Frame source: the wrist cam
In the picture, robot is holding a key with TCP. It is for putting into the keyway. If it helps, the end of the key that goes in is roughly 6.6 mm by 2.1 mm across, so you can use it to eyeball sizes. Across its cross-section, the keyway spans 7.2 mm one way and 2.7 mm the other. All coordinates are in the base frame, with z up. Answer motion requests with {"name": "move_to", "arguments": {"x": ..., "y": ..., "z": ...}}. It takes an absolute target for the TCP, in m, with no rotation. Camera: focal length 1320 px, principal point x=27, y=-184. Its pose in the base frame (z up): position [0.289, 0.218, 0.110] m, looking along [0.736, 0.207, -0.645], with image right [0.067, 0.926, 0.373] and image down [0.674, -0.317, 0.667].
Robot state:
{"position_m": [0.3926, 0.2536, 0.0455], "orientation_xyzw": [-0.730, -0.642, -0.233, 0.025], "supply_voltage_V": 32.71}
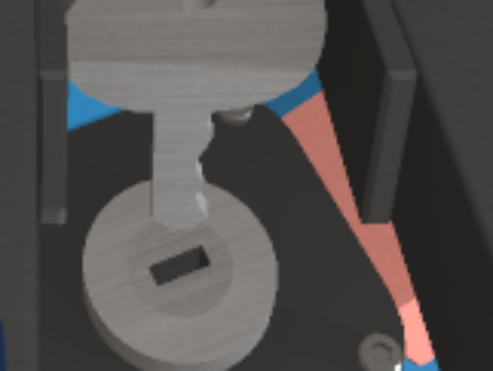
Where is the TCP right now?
[0.3926, 0.2536, 0.0455]
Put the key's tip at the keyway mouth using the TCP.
{"name": "move_to", "arguments": {"x": 0.4018, "y": 0.2532, "z": 0.0466}}
